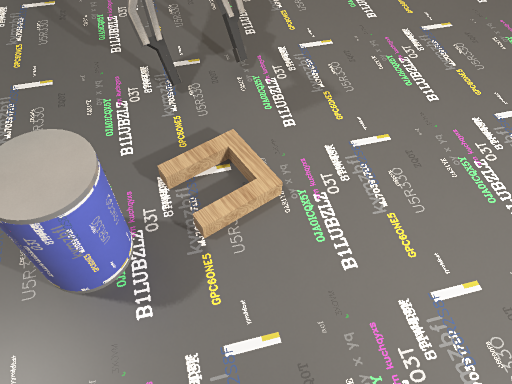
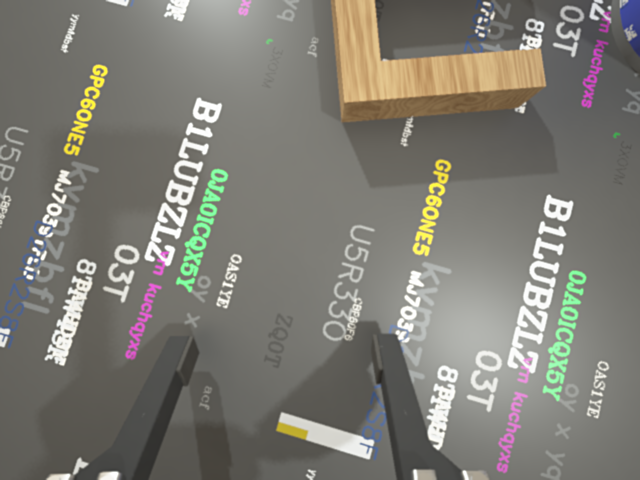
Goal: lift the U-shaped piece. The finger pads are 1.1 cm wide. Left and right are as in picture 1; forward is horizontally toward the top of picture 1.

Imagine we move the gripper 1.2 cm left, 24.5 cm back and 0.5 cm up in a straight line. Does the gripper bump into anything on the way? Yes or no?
Yes
